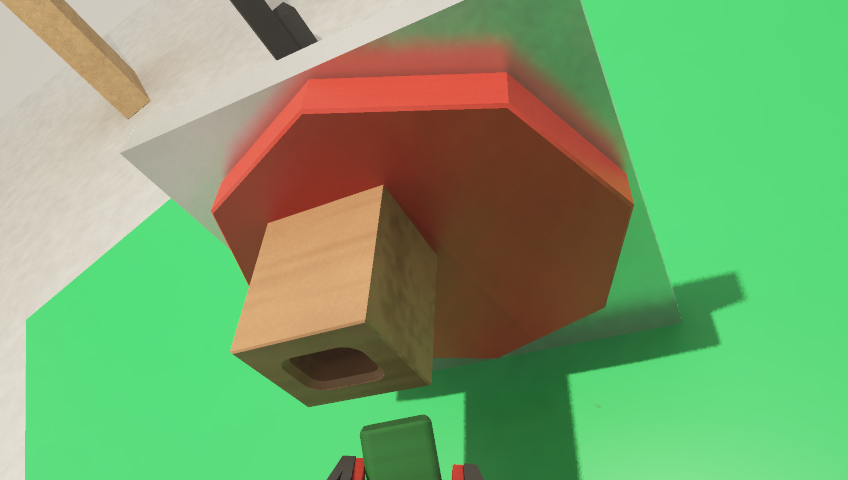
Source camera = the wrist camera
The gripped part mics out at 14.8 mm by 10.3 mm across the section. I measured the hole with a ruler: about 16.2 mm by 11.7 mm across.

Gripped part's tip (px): (394, 422)
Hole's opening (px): (332, 370)
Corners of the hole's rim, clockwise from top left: (282, 364), (351, 348), (382, 376), (316, 389)
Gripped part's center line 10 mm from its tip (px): (403, 472)
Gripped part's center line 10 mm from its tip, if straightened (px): (390, 471)
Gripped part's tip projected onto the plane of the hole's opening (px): (396, 399)
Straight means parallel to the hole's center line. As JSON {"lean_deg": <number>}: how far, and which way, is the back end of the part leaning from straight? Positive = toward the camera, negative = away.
{"lean_deg": -29}
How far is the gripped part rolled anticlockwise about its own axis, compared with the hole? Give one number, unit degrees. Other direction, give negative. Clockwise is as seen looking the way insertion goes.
-29
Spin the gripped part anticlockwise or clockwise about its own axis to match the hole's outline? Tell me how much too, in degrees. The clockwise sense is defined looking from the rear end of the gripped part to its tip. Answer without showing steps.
Anticlockwise, 29°
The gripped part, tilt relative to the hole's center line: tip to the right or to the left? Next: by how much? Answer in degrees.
Left, 16°
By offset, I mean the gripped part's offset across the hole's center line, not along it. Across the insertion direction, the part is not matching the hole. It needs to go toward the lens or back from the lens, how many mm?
Toward the lens, 10 mm.
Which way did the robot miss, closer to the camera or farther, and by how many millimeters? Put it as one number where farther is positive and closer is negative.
+10 mm
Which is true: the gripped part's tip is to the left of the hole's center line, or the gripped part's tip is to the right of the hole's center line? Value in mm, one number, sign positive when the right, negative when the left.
14
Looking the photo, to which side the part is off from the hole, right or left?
Right
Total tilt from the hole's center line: 33°
